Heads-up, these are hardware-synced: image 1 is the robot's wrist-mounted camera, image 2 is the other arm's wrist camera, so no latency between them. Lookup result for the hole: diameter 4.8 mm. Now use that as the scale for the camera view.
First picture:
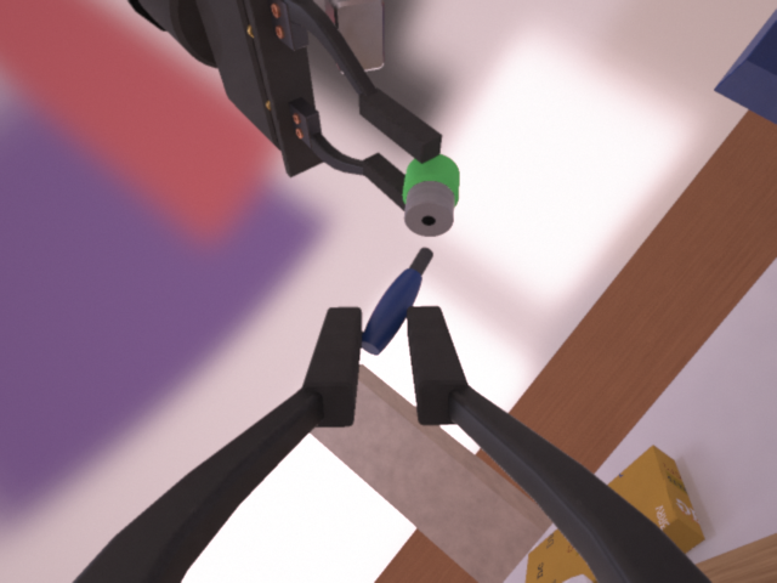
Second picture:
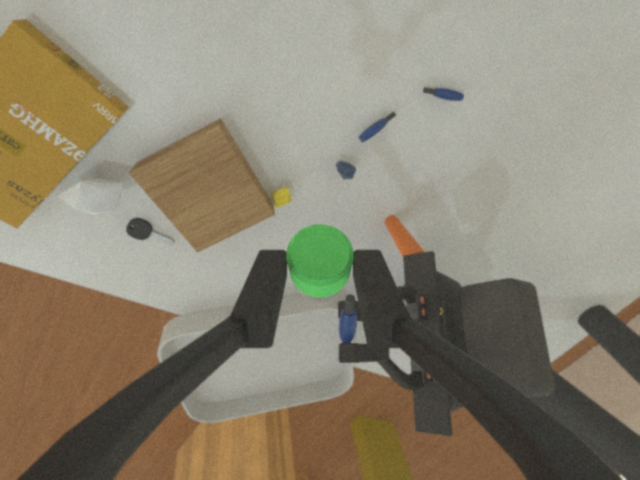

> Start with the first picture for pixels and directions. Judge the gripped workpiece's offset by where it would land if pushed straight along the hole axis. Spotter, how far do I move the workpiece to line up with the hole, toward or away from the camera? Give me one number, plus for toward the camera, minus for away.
-12.6 mm

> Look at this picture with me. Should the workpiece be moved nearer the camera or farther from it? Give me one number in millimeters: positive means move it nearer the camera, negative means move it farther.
-12.6 mm

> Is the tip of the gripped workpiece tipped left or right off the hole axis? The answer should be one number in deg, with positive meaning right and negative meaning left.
20

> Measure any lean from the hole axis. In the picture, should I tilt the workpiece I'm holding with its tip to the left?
Yes
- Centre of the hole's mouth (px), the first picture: (428, 220)
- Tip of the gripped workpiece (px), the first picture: (427, 252)
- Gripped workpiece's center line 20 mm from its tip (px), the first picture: (394, 306)
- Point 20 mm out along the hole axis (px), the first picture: (424, 268)
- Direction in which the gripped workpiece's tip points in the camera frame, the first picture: [0.45, -0.73, 0.51]
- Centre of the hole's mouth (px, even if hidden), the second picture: (320, 279)
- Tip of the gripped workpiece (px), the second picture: (350, 298)
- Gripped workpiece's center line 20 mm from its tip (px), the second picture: (347, 324)
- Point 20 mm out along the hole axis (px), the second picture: (320, 295)
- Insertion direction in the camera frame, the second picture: [0.00, -0.43, -0.90]
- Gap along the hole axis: 24.4 mm
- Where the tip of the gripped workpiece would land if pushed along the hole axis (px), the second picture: (355, 278)
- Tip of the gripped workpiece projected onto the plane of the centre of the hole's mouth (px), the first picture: (432, 191)
